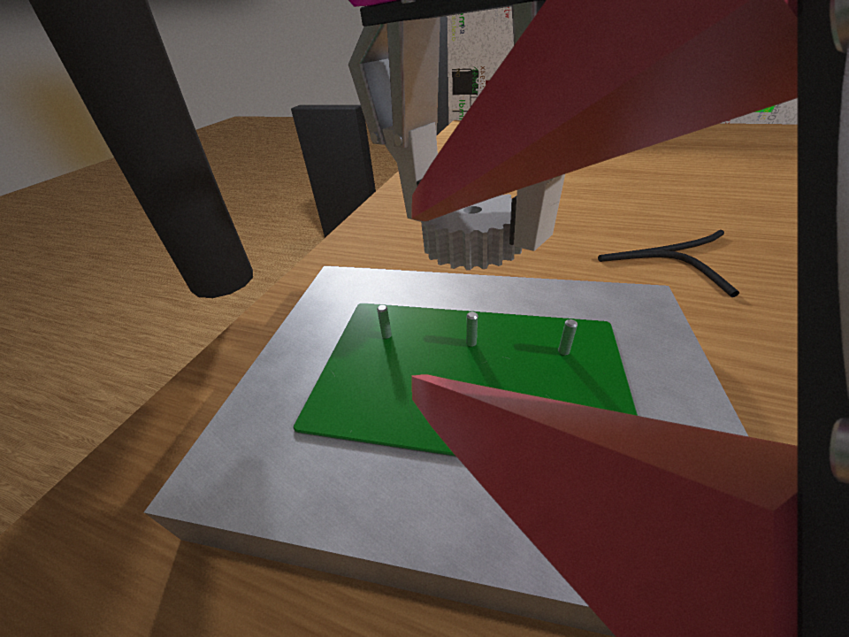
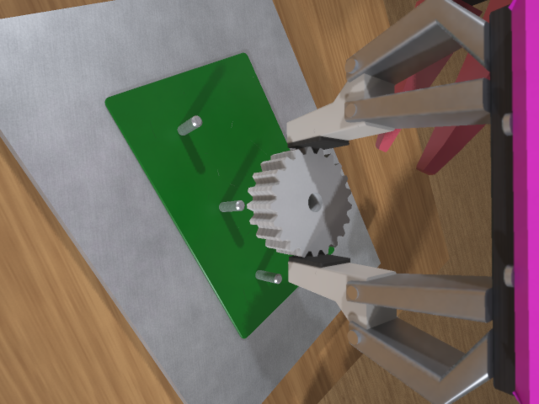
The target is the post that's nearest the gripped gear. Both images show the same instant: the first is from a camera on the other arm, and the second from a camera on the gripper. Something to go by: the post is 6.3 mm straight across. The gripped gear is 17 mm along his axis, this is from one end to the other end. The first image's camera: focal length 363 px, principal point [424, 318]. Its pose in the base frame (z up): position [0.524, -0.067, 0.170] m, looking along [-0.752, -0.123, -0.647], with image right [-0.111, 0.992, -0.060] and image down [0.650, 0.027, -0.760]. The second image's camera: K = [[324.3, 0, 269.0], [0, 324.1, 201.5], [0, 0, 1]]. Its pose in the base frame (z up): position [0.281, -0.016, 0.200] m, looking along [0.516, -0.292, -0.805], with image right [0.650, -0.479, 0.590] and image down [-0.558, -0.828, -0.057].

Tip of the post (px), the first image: [472, 314]
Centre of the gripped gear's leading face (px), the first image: [473, 244]
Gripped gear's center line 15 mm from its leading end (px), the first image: [472, 214]
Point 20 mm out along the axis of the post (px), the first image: [473, 285]
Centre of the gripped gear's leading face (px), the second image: [289, 202]
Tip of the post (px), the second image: [241, 205]
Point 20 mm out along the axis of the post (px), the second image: [260, 203]
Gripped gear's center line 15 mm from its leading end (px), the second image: [311, 202]
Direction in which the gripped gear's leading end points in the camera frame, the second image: [-0.59, 0.01, 0.81]
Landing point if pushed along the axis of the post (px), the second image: [241, 206]
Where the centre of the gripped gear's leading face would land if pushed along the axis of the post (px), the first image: [471, 313]
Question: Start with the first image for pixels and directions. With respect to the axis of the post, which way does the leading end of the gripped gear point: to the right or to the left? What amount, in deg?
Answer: Right, 2 degrees
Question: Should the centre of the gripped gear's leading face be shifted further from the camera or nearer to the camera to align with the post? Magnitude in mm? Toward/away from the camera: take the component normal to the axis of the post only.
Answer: Nearer, 0.4 mm
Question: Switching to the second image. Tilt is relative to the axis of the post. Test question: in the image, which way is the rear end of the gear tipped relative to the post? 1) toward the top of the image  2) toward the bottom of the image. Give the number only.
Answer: 2
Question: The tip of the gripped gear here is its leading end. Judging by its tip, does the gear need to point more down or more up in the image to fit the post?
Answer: down
